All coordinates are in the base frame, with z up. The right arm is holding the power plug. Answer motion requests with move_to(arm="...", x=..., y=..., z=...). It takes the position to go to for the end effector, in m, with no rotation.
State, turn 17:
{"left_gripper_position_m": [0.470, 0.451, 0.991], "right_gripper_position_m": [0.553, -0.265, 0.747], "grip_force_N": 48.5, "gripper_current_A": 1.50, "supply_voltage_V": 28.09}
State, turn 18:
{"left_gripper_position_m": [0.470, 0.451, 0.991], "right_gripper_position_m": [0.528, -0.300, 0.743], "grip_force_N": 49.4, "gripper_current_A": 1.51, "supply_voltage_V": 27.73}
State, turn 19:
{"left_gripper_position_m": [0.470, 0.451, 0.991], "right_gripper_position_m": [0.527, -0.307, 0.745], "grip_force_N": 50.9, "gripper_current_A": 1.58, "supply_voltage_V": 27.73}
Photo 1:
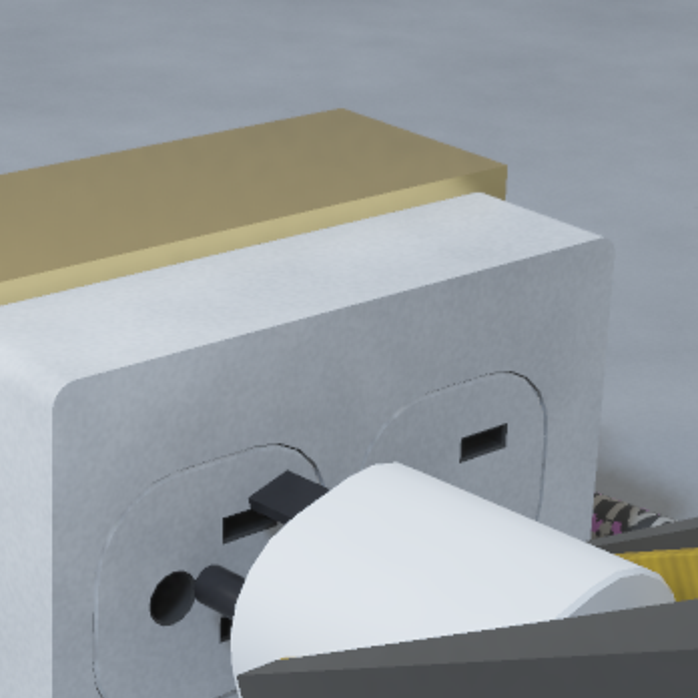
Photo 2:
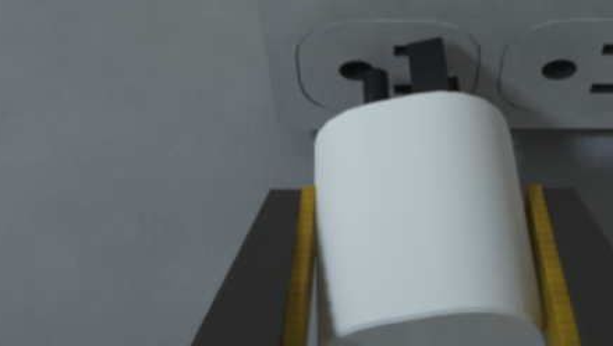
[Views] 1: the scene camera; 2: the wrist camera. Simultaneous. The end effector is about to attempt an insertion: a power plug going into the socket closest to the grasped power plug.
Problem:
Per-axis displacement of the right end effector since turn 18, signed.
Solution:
[-0.001, -0.007, 0.002]
